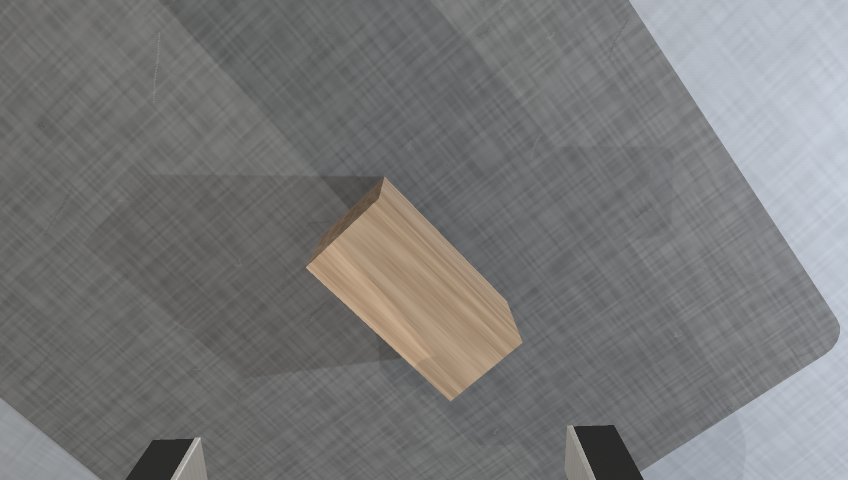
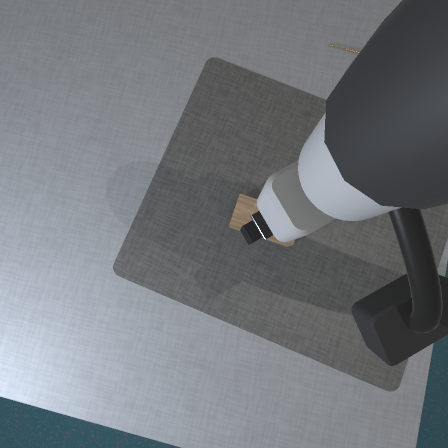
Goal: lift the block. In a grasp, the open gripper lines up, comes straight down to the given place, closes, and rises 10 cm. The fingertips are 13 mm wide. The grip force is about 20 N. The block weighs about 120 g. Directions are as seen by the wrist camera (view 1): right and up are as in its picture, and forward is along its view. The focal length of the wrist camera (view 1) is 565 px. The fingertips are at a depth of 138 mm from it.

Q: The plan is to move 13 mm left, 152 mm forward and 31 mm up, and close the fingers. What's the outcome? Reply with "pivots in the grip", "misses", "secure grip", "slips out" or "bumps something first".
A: bumps something first
